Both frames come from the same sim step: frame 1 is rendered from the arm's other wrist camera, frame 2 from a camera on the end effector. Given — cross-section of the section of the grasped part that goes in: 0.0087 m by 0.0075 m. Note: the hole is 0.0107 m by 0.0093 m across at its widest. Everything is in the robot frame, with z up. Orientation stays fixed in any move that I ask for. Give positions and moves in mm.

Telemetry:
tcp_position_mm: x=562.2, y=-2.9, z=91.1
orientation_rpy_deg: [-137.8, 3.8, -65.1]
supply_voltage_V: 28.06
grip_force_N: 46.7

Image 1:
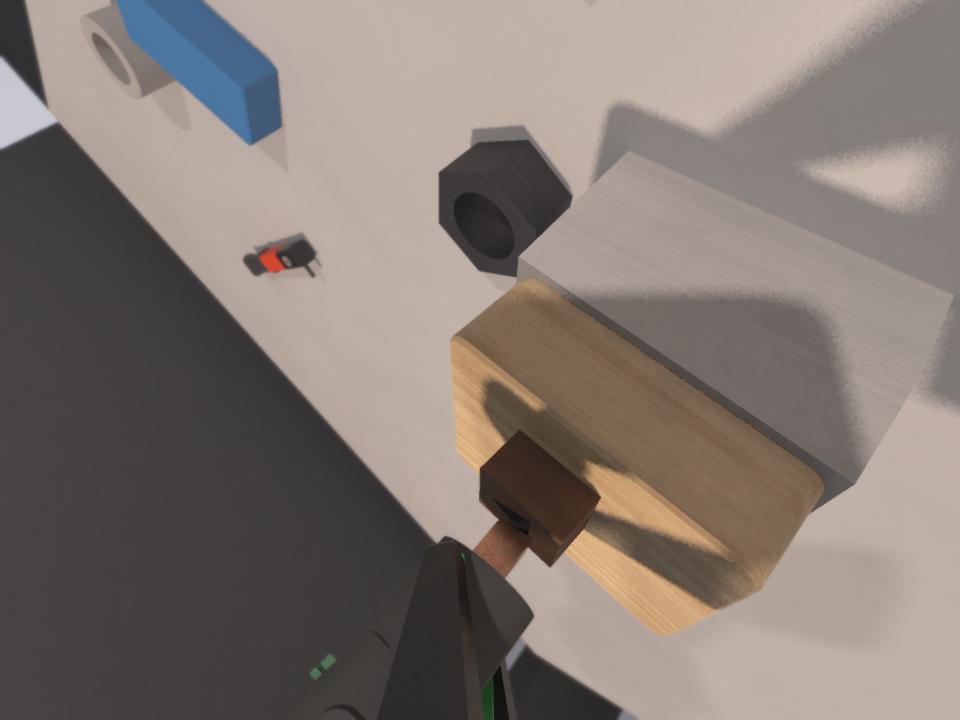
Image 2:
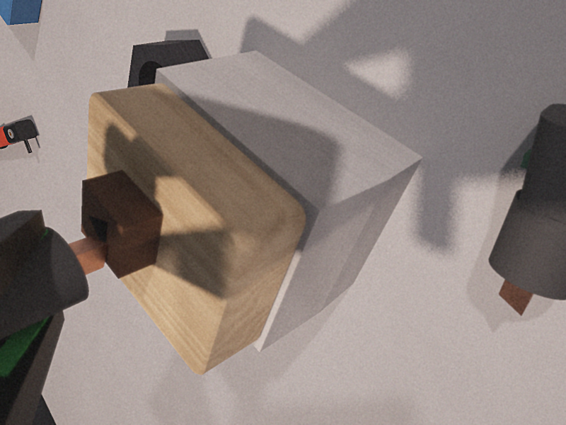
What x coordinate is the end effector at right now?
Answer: 562.2
